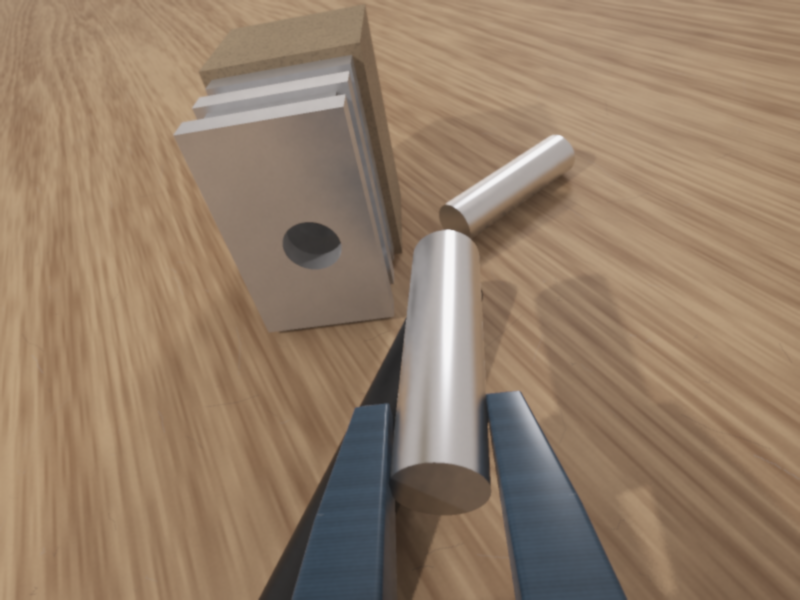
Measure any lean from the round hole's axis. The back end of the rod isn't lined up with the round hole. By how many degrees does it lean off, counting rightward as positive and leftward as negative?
-6°
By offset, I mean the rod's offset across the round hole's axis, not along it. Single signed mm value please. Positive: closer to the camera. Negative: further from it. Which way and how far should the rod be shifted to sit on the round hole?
-14
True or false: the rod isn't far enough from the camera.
True
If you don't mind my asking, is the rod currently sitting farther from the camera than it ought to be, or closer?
closer
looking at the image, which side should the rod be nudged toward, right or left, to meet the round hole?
left
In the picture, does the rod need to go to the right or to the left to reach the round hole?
It needs to go to the left.
